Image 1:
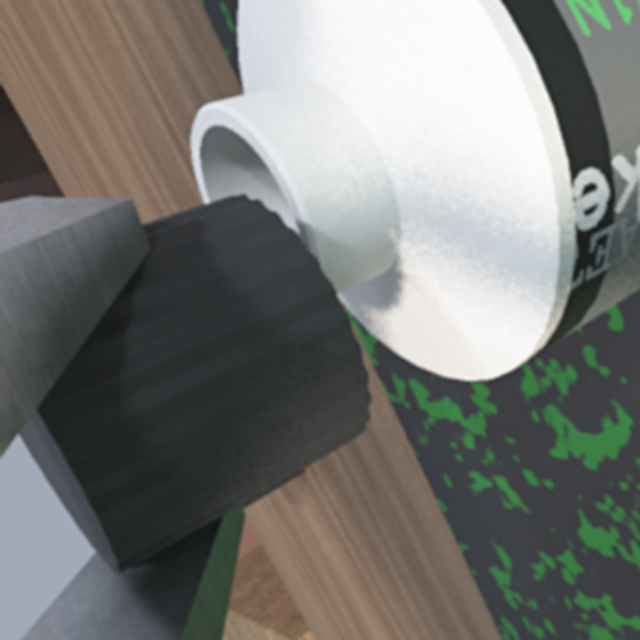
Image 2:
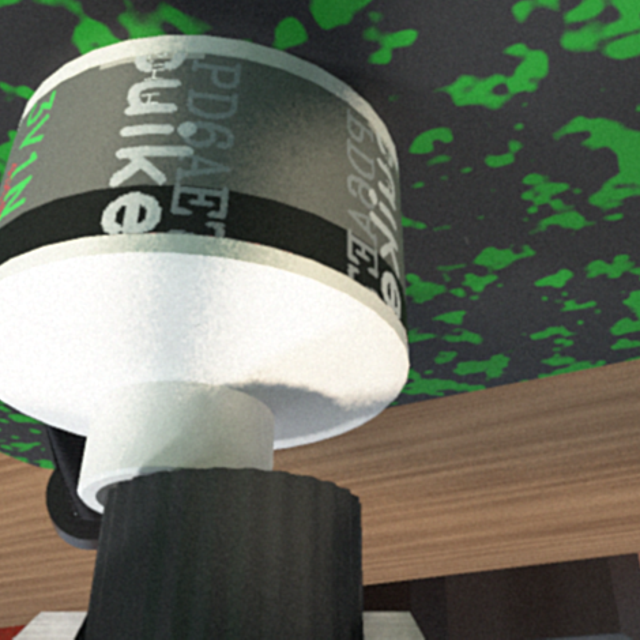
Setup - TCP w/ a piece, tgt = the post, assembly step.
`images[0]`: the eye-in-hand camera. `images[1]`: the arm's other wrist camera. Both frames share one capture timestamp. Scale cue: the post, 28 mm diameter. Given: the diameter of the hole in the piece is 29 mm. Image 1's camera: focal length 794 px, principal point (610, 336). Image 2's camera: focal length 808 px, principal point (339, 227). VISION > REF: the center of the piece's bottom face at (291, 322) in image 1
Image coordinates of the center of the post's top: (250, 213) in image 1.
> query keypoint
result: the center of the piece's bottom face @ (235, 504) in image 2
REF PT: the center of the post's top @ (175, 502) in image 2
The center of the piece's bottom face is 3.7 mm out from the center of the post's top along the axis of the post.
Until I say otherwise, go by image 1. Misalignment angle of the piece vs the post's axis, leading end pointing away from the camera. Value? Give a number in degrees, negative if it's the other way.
-2
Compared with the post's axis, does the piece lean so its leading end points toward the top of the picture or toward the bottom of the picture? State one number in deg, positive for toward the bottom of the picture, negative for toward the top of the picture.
1
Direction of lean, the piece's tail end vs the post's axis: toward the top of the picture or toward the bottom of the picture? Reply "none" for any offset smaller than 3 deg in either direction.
none
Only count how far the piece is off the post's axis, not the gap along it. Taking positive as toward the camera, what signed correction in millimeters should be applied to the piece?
-4.9 mm
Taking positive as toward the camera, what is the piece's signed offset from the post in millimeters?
+4.9 mm
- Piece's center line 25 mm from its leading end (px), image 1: (78, 417)
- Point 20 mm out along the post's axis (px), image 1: (87, 271)
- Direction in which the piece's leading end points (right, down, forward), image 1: [0.66, -0.42, 0.62]
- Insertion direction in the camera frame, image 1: [0.64, -0.43, 0.64]
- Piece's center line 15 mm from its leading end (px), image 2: (226, 629)
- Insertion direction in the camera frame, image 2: [0.00, -0.82, 0.58]
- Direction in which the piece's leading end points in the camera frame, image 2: [0.00, -0.84, 0.55]
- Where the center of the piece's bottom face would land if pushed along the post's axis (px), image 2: (237, 476)
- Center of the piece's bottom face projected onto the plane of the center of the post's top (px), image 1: (317, 310)
